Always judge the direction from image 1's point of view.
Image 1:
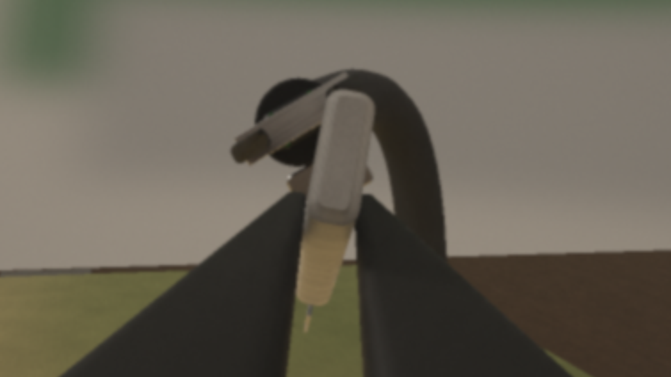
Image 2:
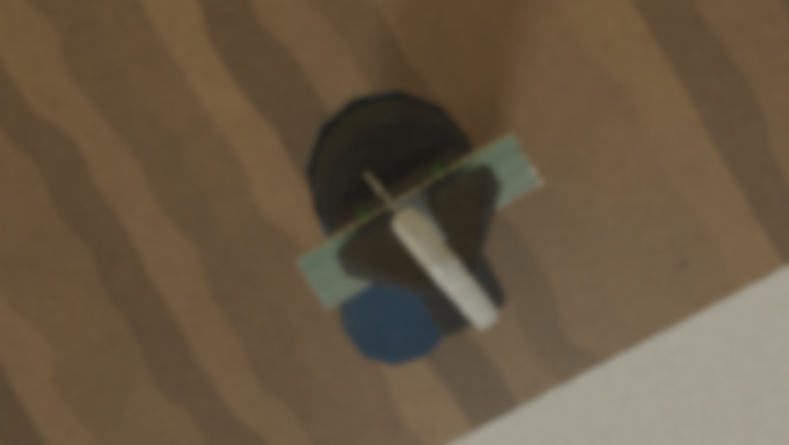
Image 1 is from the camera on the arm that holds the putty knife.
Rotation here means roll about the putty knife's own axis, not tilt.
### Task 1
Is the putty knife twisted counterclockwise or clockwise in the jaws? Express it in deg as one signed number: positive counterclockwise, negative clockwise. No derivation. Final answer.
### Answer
-9

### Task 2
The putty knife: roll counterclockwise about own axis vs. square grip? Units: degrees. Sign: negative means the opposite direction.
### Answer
-9
